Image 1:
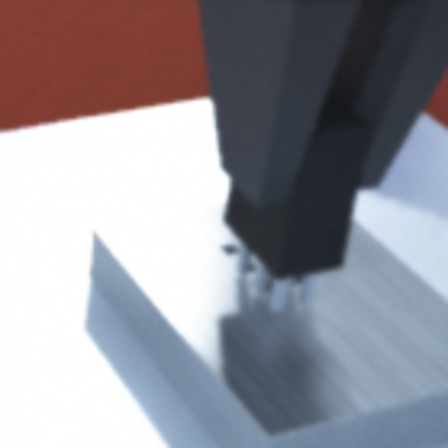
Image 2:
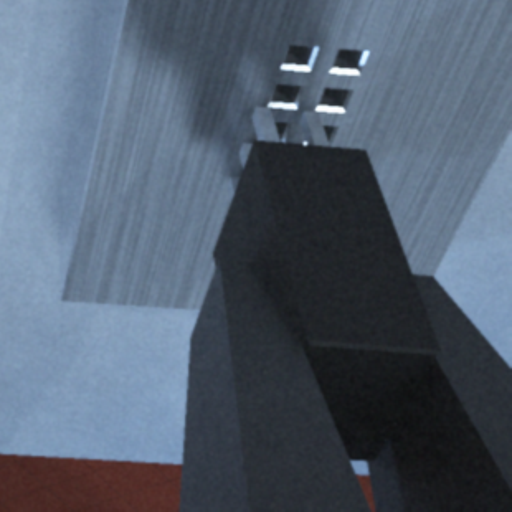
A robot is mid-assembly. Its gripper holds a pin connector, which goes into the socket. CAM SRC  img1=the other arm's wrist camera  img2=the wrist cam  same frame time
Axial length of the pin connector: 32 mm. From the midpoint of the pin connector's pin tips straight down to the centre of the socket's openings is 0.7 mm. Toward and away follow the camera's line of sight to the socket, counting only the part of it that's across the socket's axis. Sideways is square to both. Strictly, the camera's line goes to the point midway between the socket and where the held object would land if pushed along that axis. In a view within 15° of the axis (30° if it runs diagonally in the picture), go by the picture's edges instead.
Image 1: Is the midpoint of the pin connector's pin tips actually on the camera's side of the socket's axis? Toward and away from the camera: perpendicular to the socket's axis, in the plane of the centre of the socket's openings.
Yes

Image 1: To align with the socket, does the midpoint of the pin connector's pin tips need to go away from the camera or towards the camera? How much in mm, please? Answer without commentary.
Away, 7.0 mm

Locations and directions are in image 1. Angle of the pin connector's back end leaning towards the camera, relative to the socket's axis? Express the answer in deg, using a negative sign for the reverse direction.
-1
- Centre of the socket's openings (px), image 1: (261, 263)
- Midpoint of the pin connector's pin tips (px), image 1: (273, 287)
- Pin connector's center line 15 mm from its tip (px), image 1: (287, 204)
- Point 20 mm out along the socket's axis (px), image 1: (279, 154)
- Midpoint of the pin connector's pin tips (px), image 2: (271, 150)
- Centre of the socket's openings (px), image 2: (310, 98)
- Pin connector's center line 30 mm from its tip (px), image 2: (337, 386)
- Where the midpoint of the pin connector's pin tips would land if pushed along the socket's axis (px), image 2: (270, 146)
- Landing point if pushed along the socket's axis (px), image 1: (272, 291)

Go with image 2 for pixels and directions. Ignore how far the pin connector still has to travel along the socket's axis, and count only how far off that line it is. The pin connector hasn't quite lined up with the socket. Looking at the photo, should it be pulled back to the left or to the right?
It should be pulled back to the right.

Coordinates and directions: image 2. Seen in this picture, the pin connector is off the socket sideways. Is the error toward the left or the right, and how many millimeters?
Toward the left, 5.3 mm
